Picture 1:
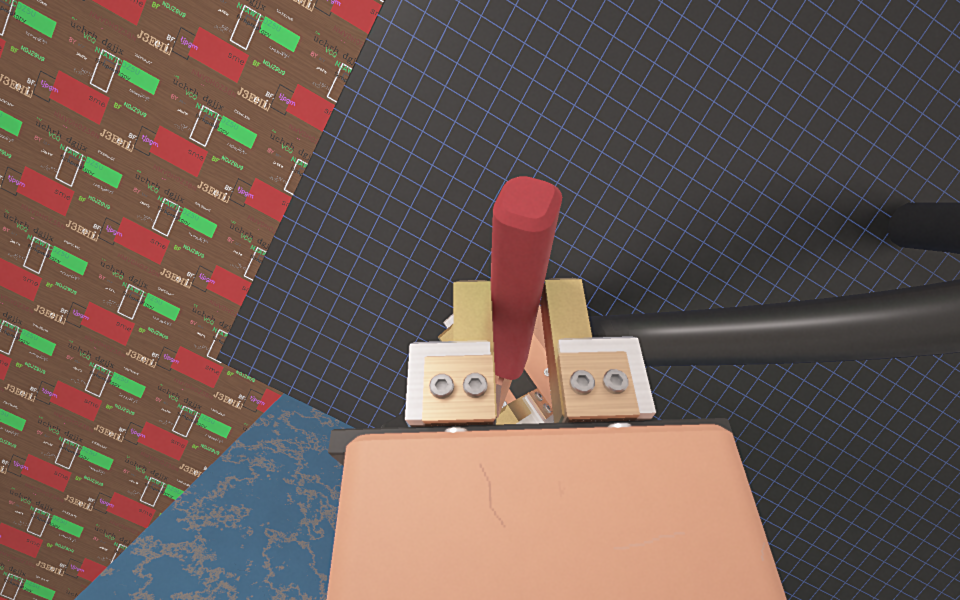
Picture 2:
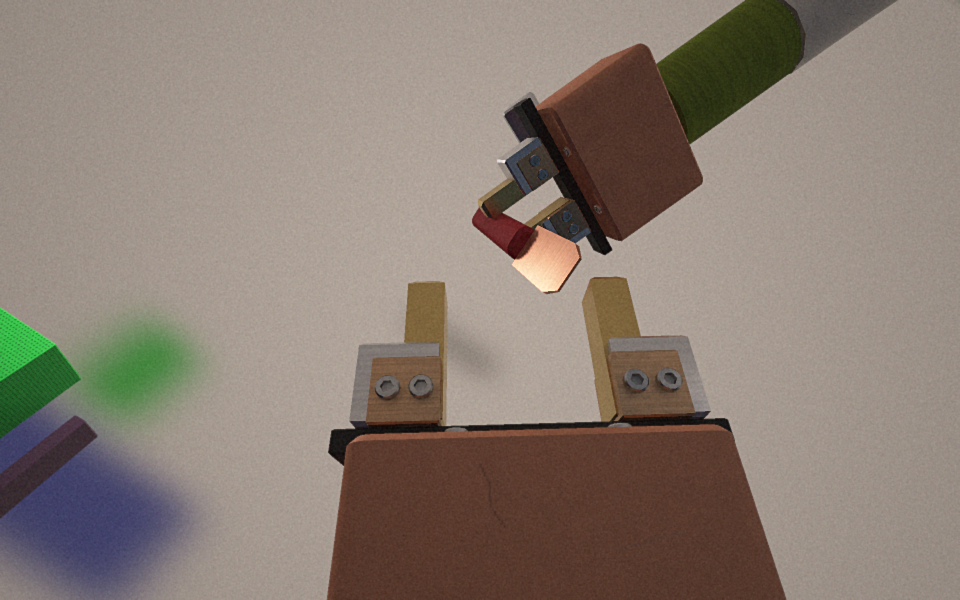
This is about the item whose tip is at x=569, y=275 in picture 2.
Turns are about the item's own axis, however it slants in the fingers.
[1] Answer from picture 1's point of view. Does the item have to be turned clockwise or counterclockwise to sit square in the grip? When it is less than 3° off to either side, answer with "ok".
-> counterclockwise
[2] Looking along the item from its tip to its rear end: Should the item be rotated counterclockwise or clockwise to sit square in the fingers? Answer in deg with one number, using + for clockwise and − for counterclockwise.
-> +23
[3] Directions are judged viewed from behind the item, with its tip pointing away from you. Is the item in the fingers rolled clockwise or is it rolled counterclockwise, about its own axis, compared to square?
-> clockwise
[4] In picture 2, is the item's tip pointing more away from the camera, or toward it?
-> toward
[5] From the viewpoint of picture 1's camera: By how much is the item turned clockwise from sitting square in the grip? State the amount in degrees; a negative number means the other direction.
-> +23
